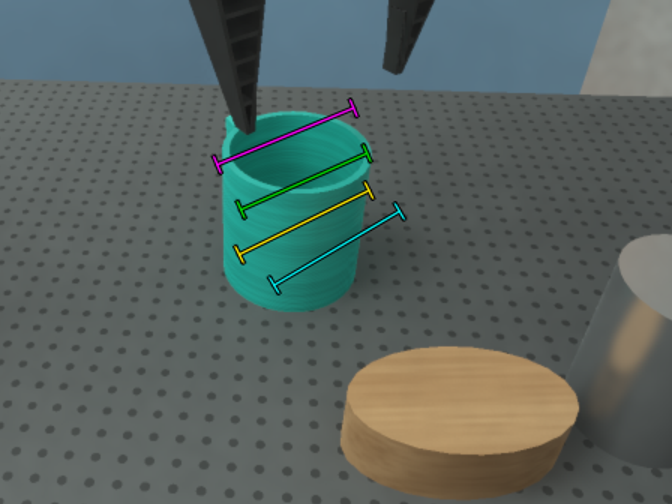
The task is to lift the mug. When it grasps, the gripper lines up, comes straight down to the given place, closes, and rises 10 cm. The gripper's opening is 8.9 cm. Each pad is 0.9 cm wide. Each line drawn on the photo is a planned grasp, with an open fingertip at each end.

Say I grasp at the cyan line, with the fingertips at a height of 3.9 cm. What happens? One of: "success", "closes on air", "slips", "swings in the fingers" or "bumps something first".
slips
